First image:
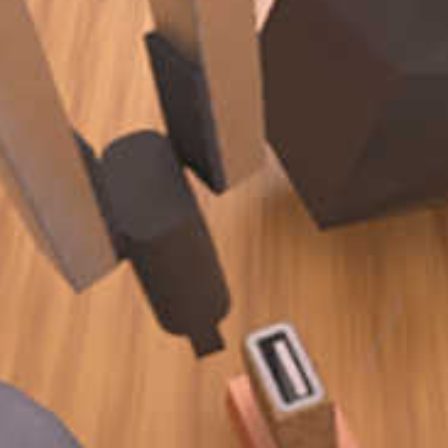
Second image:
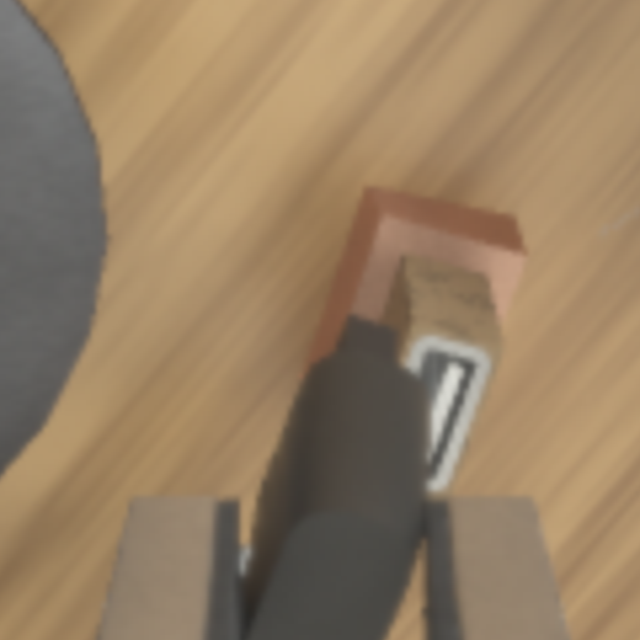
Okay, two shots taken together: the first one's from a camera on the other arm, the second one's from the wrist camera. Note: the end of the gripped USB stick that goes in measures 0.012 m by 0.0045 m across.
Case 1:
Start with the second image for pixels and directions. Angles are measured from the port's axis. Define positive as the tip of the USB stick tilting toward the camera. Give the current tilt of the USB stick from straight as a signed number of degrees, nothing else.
2
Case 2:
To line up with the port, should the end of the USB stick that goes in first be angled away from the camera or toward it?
away
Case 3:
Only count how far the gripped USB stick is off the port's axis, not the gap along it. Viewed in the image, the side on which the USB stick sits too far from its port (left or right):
Left
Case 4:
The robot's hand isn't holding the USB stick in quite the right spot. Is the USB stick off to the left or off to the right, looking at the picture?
It's off to the left.
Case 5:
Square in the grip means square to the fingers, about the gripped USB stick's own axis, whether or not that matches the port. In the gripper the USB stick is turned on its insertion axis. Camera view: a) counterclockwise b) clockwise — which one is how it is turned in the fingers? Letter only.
b
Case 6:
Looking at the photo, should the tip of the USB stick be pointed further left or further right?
It should be pointed further left.
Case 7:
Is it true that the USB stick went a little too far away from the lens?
No
